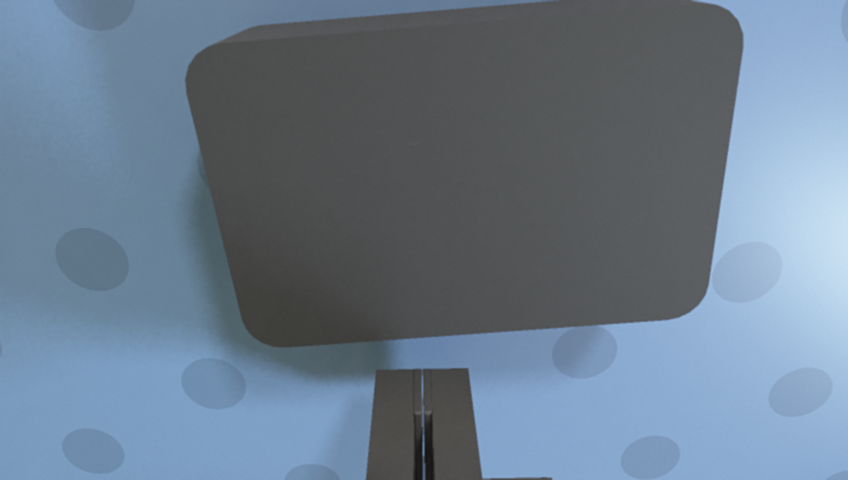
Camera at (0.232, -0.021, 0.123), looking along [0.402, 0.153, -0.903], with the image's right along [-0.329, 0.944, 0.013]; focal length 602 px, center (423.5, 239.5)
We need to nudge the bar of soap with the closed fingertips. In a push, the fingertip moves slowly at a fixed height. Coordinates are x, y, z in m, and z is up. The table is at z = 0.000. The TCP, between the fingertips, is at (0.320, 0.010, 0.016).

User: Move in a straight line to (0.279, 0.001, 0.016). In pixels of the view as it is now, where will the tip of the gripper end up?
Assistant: (446, 240)

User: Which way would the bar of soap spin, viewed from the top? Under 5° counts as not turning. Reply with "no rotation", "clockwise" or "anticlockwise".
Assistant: no rotation
